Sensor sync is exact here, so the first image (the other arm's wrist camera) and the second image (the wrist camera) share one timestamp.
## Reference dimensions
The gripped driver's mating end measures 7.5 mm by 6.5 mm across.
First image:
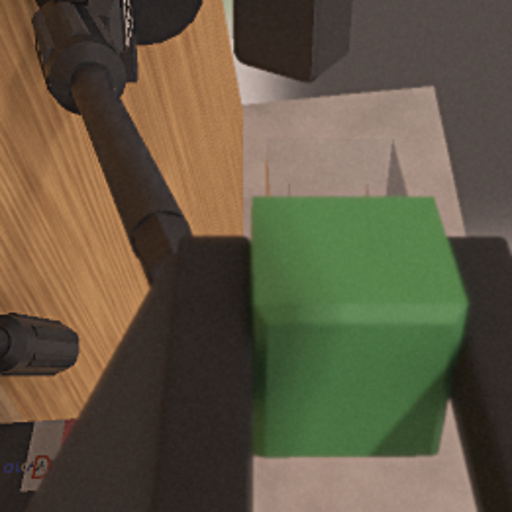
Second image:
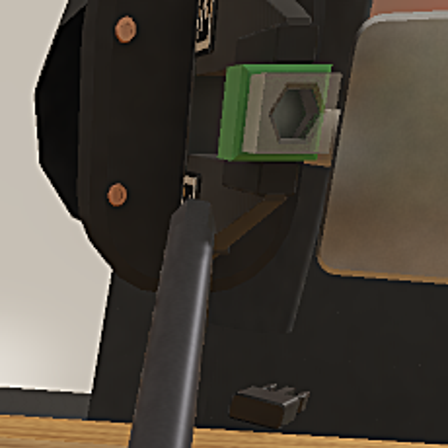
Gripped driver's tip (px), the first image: (179, 277)
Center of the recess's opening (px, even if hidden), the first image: (325, 195)
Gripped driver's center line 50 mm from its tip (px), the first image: (112, 132)
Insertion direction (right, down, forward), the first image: [0.02, 0.56, -0.83]
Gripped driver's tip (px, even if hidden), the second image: (193, 219)
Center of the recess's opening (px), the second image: (297, 114)
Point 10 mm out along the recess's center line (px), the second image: (315, 114)
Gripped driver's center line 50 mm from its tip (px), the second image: (170, 374)
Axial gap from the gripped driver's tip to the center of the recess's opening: 0.0084 m
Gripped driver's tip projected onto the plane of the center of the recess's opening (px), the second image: (184, 214)
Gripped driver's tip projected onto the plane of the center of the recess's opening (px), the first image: (174, 331)

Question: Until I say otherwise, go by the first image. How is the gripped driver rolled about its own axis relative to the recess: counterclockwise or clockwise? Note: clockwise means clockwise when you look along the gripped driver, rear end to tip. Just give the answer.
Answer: Clockwise

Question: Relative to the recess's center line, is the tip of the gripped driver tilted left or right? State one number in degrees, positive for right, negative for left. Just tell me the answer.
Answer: 16

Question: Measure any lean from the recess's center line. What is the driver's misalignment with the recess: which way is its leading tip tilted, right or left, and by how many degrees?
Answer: Right, 16 degrees

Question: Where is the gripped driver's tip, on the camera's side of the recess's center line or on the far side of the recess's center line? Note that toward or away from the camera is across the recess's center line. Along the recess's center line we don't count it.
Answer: Far side

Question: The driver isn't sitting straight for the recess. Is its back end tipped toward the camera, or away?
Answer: Away

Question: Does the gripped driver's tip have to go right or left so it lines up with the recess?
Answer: Right

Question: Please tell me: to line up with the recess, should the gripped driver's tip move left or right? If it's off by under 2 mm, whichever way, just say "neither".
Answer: Right

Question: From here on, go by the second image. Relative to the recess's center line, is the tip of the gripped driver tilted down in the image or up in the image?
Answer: Up

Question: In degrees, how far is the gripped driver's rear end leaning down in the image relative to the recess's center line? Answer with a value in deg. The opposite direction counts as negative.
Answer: 16

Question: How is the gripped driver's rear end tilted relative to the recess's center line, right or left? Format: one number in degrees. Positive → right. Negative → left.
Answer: -12

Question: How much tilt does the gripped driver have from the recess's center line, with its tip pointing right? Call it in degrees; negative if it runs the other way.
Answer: 12
